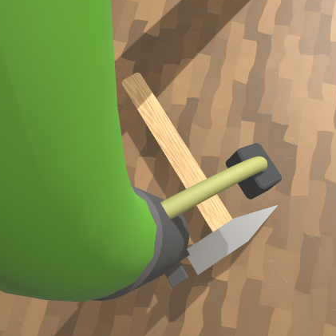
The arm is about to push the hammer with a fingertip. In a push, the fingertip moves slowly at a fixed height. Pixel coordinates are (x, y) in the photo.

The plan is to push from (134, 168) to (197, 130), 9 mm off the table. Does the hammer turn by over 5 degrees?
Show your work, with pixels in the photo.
In the photo, it goes mostly right.
The center of mass is at (221, 228).
The push's line passes above the center of mass.
Pushing right, above the center of mass, turns it clockwise.
Answer: Yes
